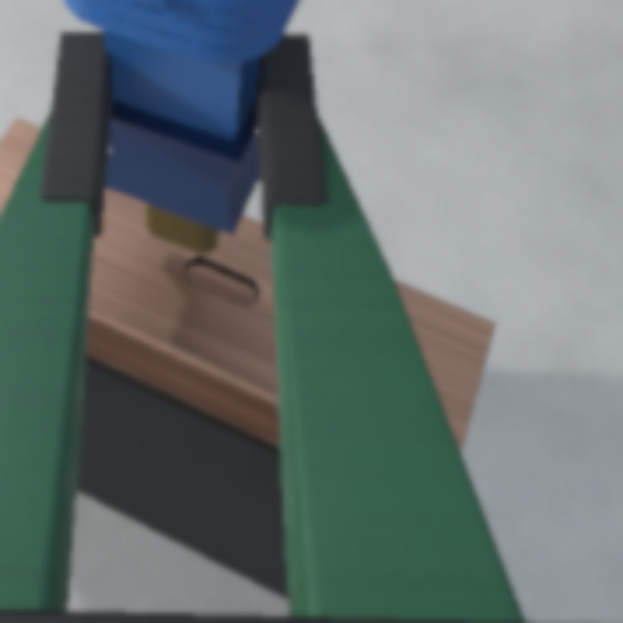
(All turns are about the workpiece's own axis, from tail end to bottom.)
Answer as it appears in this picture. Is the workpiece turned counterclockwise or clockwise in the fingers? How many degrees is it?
clockwise, 23°
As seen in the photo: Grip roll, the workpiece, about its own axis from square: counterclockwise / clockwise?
clockwise
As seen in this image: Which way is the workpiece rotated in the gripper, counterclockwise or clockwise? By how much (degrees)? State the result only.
clockwise, 23°
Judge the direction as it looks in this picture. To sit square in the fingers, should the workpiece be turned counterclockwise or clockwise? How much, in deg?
counterclockwise, 23°
